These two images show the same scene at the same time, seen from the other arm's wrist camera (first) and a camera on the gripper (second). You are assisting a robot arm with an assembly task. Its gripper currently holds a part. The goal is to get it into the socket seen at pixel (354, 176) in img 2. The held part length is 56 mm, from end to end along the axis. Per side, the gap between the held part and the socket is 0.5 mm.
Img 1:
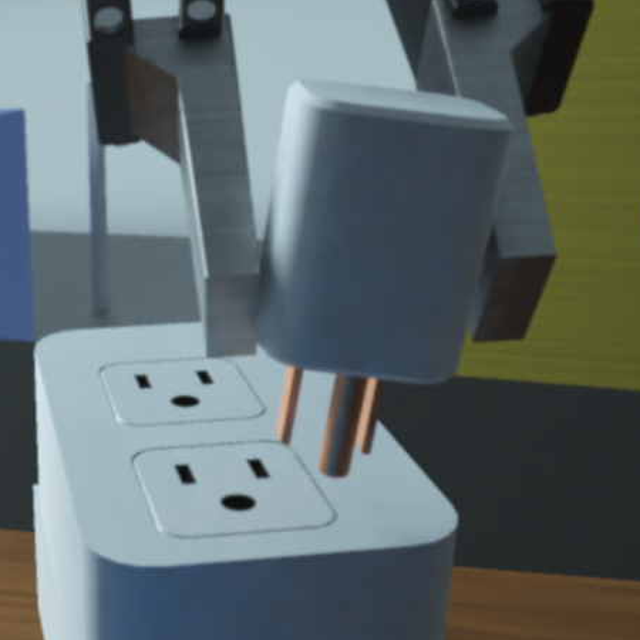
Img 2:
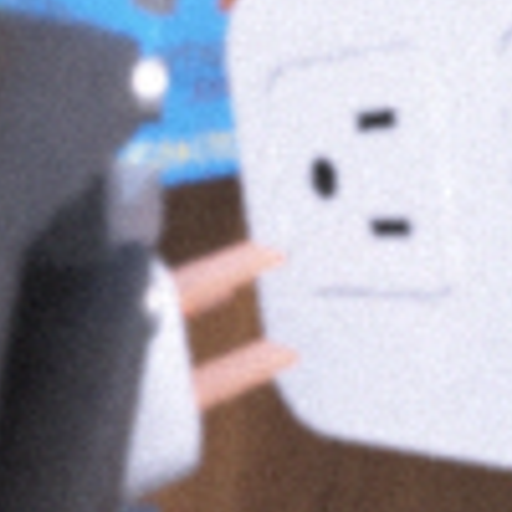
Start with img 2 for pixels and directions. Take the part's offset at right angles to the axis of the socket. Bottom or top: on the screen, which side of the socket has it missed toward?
bottom
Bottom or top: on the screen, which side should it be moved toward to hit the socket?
top
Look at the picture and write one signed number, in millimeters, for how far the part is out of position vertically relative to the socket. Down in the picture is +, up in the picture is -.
+11.1 mm
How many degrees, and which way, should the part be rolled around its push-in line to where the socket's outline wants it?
10° counterclockwise.
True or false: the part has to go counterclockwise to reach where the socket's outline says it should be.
True.
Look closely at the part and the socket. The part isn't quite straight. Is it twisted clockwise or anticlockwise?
clockwise
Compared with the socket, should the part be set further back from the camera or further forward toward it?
Further forward
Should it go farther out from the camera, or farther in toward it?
Farther in toward the camera, 12.4 mm.
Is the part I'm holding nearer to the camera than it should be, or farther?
It's farther than it should be.
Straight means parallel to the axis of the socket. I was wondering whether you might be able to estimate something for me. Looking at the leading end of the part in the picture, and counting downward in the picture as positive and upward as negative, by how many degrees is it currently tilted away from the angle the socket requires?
-7°
